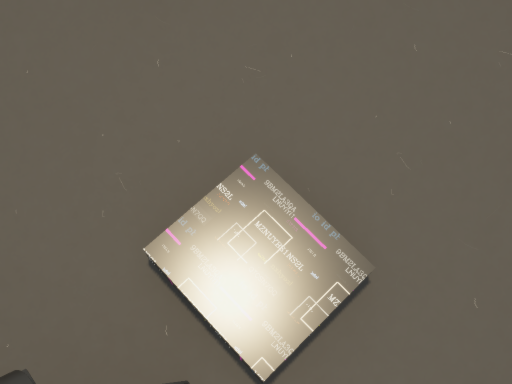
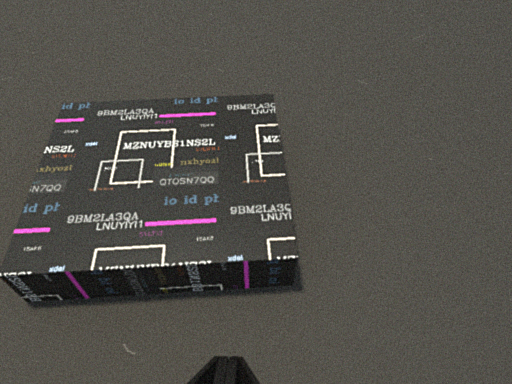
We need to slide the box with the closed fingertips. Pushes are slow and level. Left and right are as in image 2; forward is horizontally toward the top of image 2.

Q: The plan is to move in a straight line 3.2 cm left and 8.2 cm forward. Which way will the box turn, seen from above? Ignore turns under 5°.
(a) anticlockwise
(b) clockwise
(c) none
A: c

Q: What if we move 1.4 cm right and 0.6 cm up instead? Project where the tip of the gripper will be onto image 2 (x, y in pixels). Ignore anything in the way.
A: (270, 376)

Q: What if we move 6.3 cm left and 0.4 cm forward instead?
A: (42, 367)
